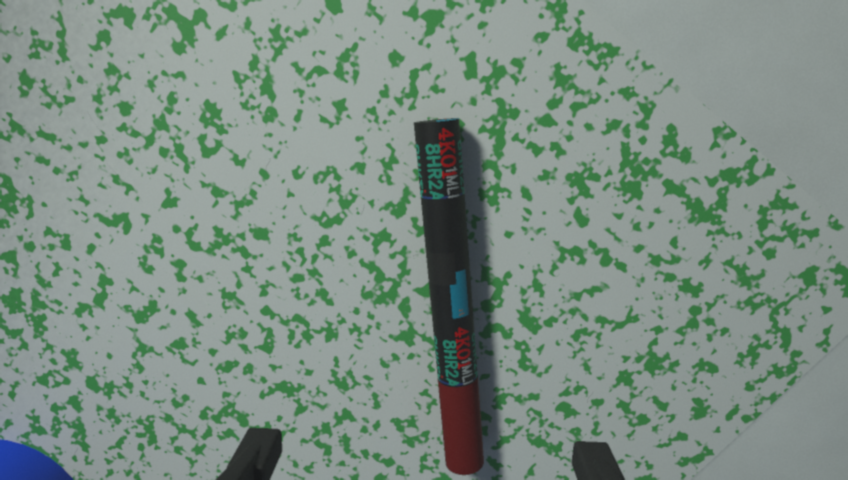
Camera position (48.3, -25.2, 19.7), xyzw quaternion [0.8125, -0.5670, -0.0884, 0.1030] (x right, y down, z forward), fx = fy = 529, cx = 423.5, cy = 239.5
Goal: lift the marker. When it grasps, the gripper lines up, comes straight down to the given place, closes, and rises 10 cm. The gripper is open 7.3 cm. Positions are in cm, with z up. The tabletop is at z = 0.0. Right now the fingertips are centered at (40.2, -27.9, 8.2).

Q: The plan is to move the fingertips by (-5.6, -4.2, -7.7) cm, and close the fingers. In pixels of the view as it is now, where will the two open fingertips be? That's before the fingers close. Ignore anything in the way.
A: (393, 462) and (565, 469)

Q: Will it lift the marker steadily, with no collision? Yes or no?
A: No

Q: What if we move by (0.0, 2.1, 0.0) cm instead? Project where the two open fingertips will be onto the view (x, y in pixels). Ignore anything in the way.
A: (201, 414) and (492, 425)

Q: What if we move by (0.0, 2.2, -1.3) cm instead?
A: (221, 385) and (487, 395)
